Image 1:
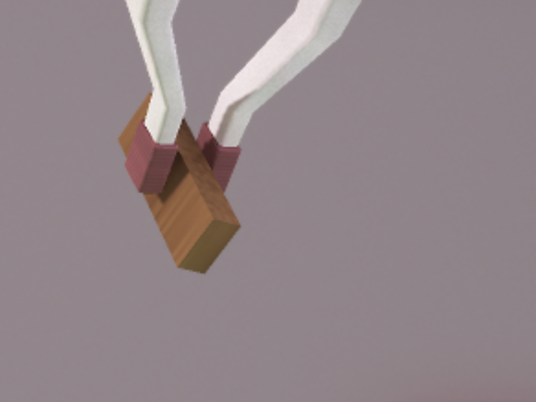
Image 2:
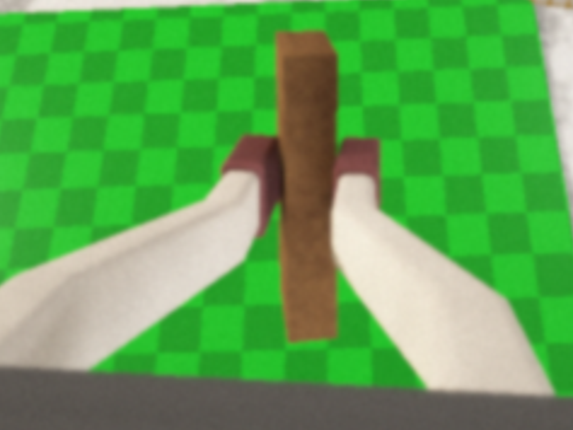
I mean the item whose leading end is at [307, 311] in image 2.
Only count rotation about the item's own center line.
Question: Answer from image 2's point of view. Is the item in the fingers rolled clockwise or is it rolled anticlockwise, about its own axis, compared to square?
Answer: anticlockwise
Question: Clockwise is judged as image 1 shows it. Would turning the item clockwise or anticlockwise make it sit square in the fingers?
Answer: anticlockwise
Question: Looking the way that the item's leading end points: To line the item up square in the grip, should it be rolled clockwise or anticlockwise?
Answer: clockwise
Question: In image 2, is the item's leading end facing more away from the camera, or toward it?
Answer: away
